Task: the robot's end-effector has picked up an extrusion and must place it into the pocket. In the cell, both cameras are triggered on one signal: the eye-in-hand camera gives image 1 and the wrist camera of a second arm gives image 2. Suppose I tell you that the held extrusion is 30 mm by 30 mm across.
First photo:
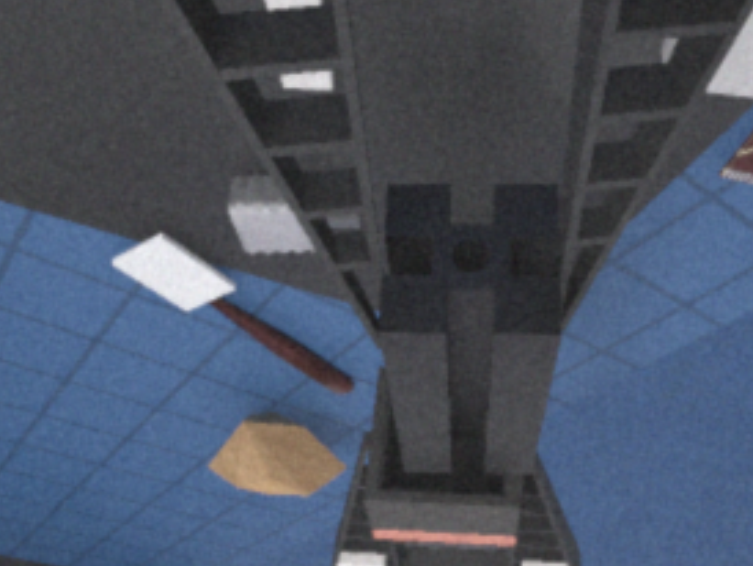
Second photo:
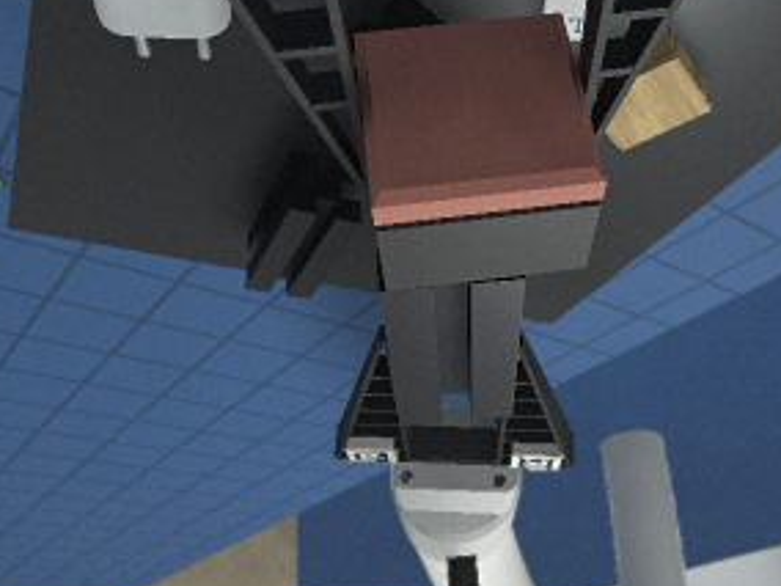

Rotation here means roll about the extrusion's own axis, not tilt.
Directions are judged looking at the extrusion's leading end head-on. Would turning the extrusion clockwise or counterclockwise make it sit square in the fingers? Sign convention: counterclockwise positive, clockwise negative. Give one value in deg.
-7.9
